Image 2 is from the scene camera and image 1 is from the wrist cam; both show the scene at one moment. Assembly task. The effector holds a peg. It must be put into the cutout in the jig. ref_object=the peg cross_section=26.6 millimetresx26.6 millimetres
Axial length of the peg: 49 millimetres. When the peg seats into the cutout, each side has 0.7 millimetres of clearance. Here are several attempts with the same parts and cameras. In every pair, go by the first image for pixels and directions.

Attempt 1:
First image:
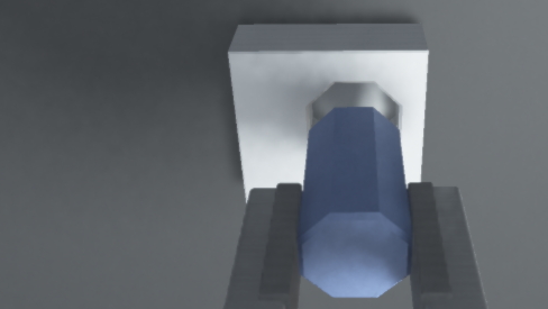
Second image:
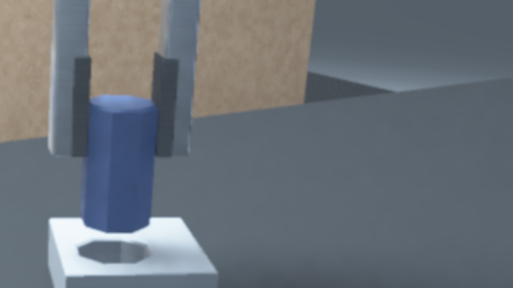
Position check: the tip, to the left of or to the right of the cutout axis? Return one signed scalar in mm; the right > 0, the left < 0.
0
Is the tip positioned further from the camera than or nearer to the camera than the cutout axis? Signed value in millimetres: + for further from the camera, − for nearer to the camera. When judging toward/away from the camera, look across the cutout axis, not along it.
0
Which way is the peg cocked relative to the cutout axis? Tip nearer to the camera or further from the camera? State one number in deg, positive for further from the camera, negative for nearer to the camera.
0
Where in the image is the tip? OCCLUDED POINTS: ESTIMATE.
[354, 143]

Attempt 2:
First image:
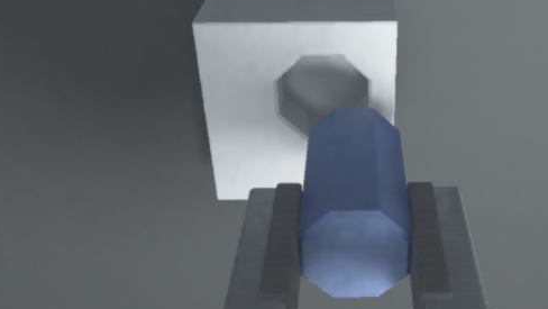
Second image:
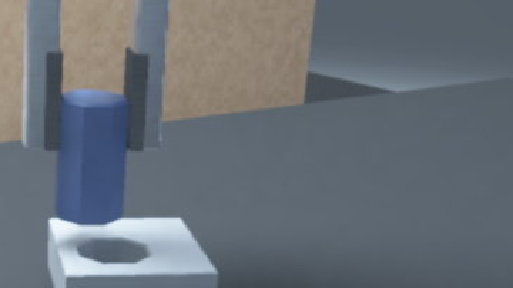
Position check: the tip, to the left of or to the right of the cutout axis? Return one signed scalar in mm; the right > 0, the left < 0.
10
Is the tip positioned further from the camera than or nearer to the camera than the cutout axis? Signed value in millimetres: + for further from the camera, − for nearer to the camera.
9
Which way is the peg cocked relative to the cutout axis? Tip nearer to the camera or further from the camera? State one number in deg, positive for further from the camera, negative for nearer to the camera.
0
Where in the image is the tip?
[354, 144]

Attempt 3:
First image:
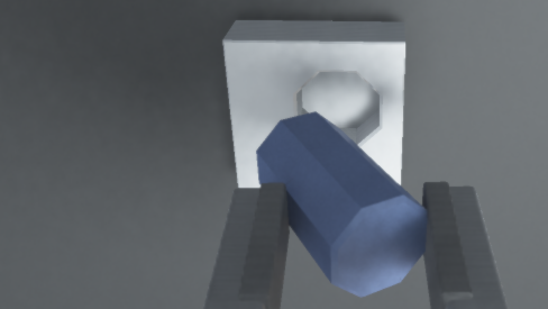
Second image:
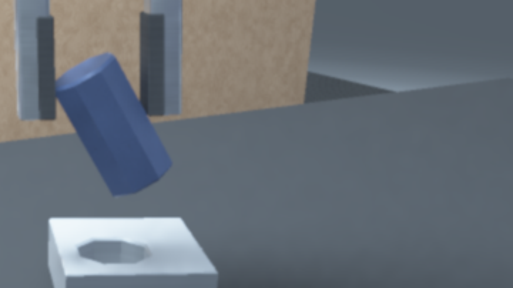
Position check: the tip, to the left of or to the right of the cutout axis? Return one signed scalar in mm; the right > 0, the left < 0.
-10
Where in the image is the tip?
[298, 153]
